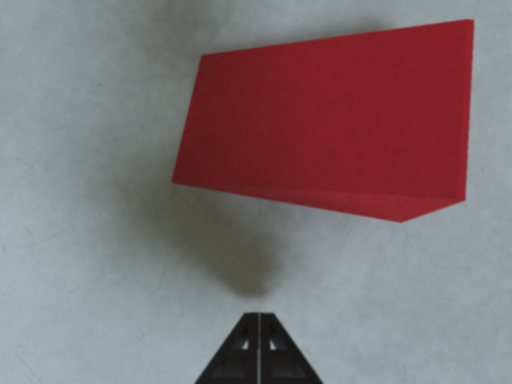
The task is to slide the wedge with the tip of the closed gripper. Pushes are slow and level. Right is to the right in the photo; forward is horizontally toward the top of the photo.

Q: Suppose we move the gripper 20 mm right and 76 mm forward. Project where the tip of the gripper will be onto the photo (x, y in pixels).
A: (314, 97)

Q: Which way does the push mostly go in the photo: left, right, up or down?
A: up

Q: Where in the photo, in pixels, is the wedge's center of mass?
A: (335, 127)

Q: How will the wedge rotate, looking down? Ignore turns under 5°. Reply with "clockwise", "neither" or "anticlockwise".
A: clockwise

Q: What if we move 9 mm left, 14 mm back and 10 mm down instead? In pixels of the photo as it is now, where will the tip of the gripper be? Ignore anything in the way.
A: (233, 361)

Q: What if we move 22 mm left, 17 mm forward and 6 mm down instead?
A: (195, 266)

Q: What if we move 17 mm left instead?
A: (206, 321)
